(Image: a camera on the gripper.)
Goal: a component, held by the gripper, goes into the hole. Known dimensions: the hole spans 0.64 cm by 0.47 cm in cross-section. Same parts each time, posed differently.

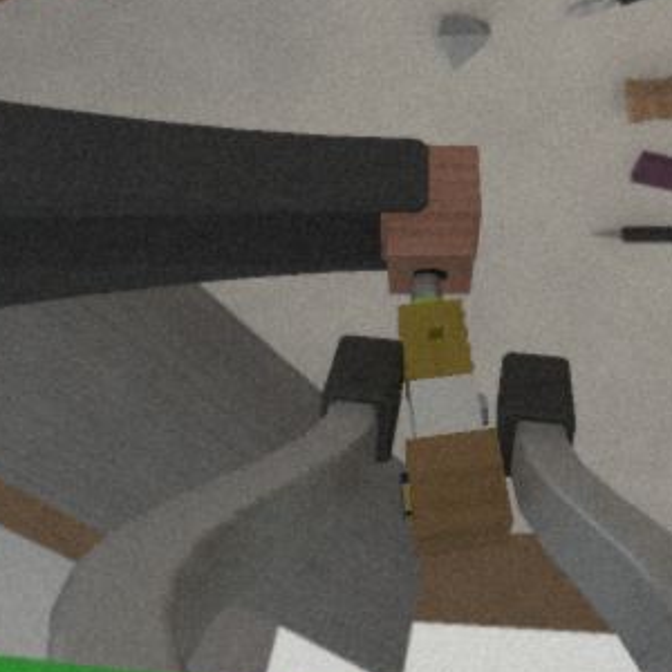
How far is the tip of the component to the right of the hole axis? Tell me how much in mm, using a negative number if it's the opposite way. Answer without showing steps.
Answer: -1
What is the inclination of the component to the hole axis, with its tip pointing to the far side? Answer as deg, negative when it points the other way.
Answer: 0
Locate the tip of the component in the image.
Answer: [423, 279]

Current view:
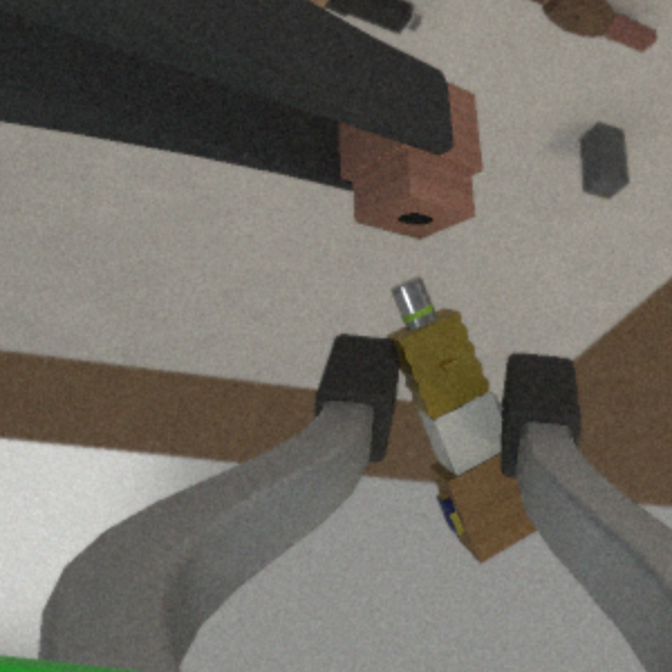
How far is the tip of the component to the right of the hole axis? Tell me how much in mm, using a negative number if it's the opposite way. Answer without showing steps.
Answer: -2
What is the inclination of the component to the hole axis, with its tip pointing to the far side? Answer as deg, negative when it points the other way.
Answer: -25
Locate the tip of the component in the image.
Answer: [405, 282]

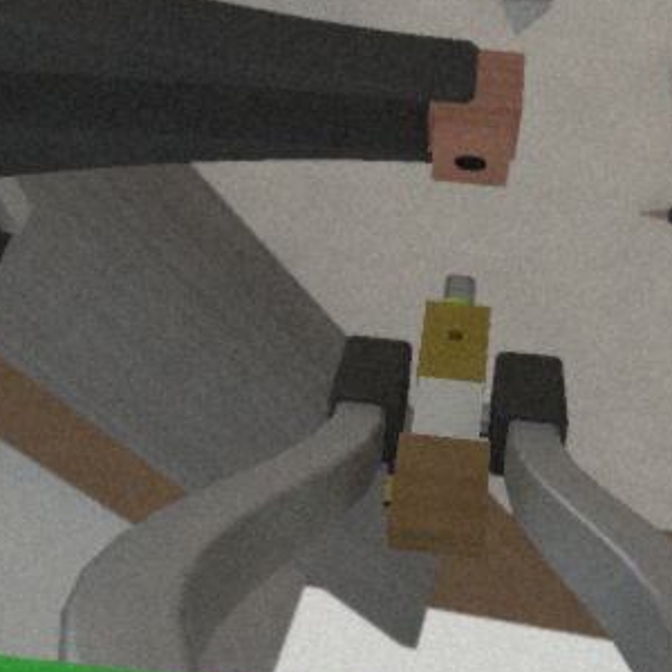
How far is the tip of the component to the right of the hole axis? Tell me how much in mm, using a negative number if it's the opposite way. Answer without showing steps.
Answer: 0
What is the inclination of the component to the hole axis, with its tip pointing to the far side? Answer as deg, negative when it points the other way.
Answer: 0
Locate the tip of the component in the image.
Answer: [461, 280]

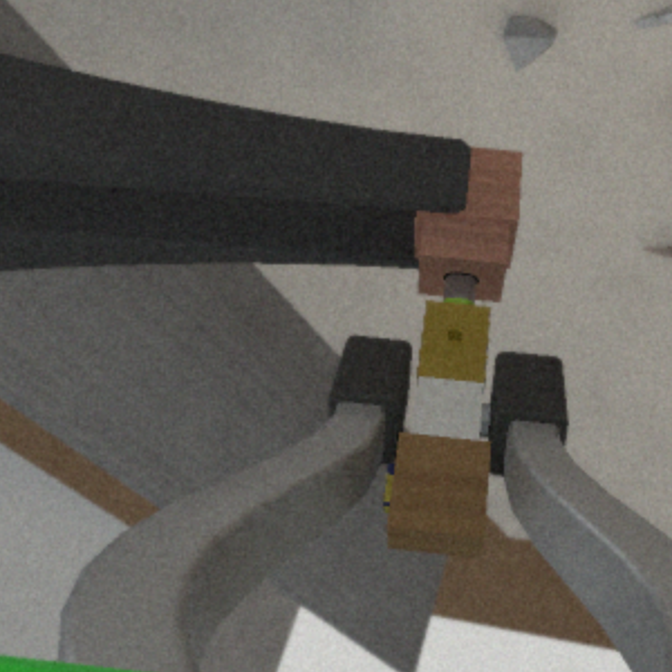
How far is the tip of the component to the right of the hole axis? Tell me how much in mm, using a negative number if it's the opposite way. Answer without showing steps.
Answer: 0
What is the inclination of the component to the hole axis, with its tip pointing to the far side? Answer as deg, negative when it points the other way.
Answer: 0
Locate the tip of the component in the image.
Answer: [461, 280]

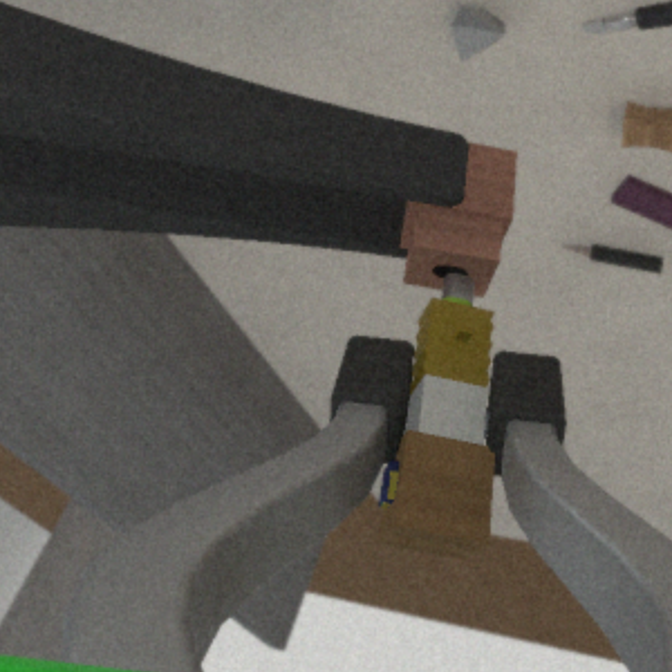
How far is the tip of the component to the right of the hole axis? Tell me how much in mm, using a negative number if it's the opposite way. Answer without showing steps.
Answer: 2
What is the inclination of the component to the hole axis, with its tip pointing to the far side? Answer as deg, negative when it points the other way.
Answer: 0
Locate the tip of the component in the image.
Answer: [459, 279]
